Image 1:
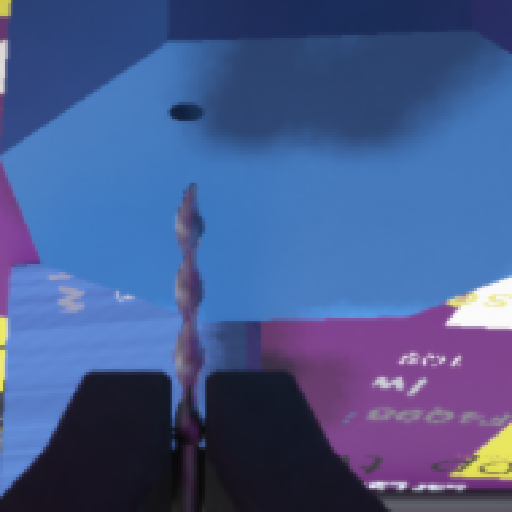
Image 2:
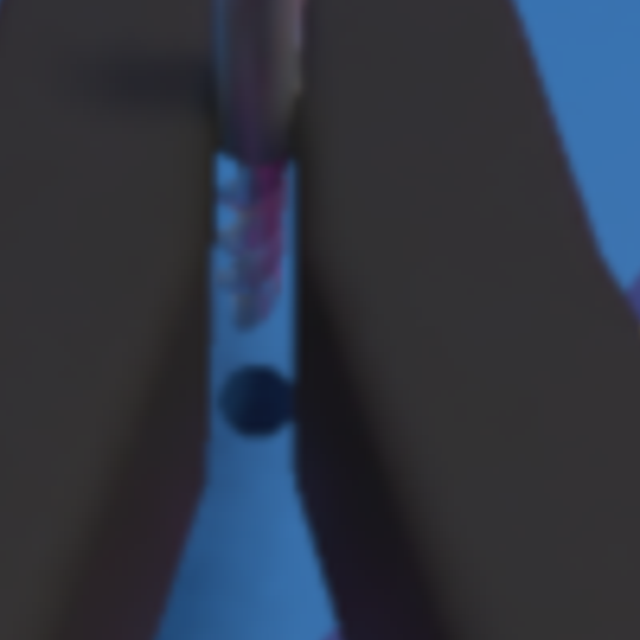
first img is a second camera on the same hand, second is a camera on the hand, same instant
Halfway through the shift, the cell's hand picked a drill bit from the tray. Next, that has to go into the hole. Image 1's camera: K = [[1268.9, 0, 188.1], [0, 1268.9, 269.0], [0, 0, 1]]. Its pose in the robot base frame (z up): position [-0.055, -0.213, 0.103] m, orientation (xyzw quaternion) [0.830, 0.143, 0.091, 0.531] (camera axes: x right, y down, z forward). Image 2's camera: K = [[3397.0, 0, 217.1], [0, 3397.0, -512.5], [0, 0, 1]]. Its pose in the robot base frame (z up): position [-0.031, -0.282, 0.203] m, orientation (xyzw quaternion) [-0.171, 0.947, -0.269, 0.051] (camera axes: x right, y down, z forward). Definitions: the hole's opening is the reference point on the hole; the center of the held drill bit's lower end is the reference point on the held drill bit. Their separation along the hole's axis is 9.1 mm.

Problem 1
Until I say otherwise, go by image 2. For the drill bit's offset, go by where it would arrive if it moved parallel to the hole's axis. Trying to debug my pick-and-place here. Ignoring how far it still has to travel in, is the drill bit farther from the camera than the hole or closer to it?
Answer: Farther

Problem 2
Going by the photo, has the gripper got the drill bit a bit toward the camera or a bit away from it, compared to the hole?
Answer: A bit away from the camera, 2.4 mm.

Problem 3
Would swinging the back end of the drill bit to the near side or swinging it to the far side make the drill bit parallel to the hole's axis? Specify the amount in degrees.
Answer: Far side, 5 deg

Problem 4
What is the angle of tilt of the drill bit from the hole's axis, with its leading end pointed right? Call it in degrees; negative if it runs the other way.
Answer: 0

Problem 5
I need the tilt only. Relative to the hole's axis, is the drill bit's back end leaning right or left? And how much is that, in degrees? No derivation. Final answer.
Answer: 0 deg
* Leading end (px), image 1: x=190, y=191
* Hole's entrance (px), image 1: x=186, y=112
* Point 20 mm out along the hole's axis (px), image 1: x=186, y=268
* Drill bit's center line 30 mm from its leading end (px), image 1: x=188, y=433
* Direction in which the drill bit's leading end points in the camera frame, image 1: [0.01, -0.86, 0.50]
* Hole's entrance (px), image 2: x=256, y=401
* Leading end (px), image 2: x=248, y=301
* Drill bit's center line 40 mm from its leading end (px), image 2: x=256, y=75
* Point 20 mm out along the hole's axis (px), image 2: x=259, y=276
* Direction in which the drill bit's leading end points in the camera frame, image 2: [0.00, 0.44, 0.90]
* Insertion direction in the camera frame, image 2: [0.00, 0.53, 0.85]
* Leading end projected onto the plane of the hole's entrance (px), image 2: x=248, y=356
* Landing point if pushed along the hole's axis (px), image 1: x=190, y=123
